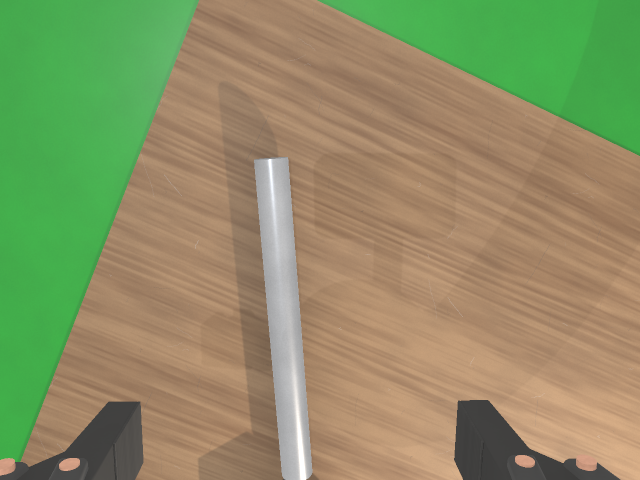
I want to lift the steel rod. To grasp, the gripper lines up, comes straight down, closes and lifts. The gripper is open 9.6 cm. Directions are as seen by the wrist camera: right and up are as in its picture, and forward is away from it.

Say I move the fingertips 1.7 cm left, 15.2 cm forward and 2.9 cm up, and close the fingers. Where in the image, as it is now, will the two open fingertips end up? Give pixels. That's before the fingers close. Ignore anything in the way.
[195, 291] and [362, 292]

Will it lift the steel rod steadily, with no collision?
No

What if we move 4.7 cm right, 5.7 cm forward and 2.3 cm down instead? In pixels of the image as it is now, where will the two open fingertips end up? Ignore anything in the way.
[303, 440] and [537, 438]
